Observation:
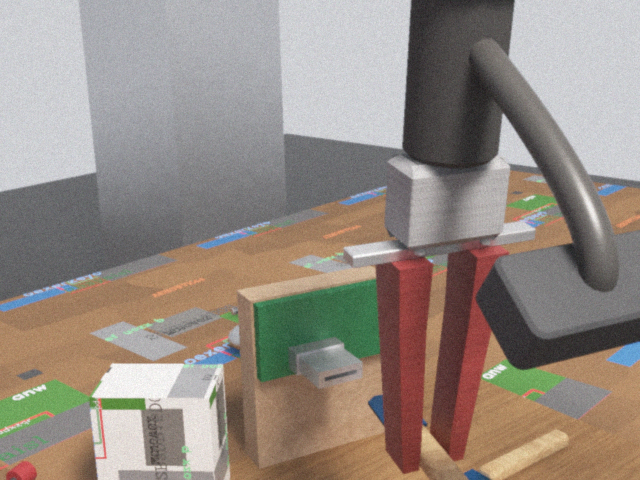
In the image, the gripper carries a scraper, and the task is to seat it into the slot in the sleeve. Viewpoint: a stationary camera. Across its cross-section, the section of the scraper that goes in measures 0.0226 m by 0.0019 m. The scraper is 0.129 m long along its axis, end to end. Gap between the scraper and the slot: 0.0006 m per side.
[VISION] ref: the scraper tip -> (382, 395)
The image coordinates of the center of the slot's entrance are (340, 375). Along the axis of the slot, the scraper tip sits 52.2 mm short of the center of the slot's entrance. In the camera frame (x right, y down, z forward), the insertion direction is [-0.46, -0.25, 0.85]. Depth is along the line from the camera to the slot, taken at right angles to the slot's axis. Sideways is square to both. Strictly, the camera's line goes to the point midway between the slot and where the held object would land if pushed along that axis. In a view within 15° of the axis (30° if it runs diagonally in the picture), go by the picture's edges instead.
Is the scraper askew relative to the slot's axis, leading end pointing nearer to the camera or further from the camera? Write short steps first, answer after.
Leading end at (382, 395)
50 mm back along its center line: (410, 430)
If it were straight, that would be at (429, 431)
The difference has a component of 14.2 px nearer to the camera
At about 1.37 px/mm, that's 14.2 / 1.37 = 10.4 mm
Its rear end leans asin(10.4 / 50) = 12° that way, so its leading end points further from the camera
Answer: further
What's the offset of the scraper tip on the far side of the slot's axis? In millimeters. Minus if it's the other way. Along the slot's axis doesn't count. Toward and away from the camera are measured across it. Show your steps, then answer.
Leading end at (382, 395), slot at (340, 375)
Gap along the axis ≈ 52.2 mm
Pushed straight in, it lands at (340, 363)
Its miss has a component of 7.8 px nearer to the camera
Scale that way ≈ 1.24 px/mm
Offset = 7.8 / 1.24 = 6.3 mm
Answer: -6.3
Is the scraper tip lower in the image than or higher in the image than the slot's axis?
higher
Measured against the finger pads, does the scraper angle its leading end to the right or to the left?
right
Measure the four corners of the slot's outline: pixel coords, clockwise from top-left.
(324, 377), (356, 369), (356, 373), (324, 381)
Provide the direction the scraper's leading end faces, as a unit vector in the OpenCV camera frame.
[-0.24, -0.22, 0.95]
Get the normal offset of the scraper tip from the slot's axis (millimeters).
8.7
